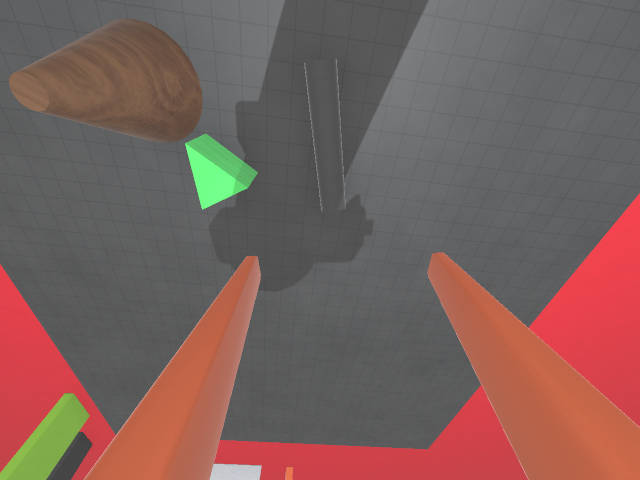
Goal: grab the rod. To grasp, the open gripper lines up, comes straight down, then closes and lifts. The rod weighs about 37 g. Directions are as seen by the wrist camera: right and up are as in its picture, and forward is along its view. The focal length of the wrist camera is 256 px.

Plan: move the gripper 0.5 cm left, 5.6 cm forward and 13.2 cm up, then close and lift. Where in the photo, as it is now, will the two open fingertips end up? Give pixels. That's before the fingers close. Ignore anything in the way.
[271, 56] and [384, 54]

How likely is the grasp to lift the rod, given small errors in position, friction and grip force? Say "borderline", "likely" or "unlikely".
borderline

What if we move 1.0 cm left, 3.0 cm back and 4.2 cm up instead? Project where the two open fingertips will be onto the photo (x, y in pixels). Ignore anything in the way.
[205, 143] and [440, 139]

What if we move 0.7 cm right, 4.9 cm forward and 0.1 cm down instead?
[288, 259] and [407, 257]
